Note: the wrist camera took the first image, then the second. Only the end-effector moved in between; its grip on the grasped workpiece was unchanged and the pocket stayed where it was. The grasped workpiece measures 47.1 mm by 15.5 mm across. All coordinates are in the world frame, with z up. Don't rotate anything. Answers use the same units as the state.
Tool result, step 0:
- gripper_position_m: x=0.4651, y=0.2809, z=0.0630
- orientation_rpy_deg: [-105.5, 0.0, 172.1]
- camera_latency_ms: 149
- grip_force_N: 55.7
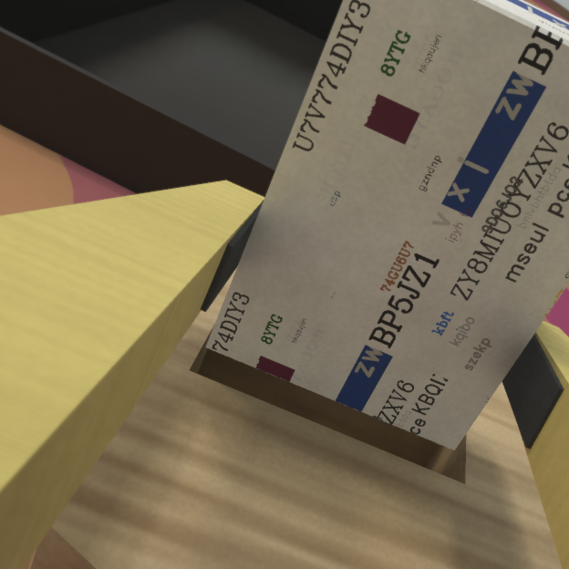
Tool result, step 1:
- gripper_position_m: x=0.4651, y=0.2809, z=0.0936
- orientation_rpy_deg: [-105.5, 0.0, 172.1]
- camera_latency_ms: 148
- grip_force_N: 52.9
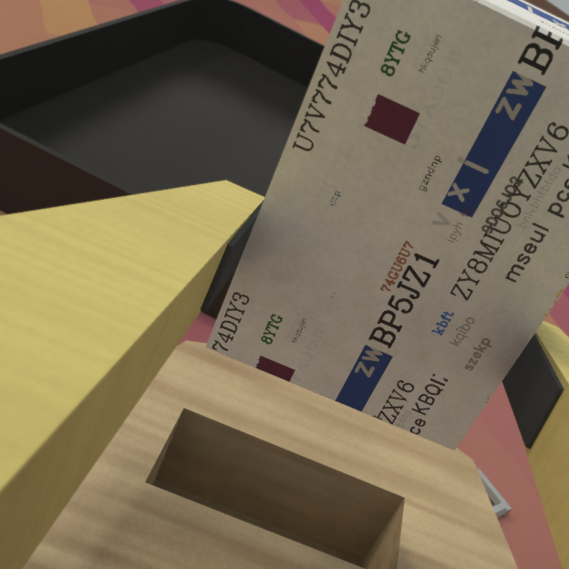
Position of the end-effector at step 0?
x=0.4651, y=0.2809, z=0.0630
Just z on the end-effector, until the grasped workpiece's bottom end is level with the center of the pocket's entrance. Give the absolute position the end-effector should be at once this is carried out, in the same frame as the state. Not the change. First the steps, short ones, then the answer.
Now at x=0.4651, y=0.2809, z=0.0936
Move by x=0.0000, y=0.0000, z=-0.0351
x: 0.4651 + 0.0000 = 0.4651
y: 0.2809 + 0.0000 = 0.2809
z: 0.0936 - 0.0351 = 0.0585
So: x=0.4651, y=0.2809, z=0.0585
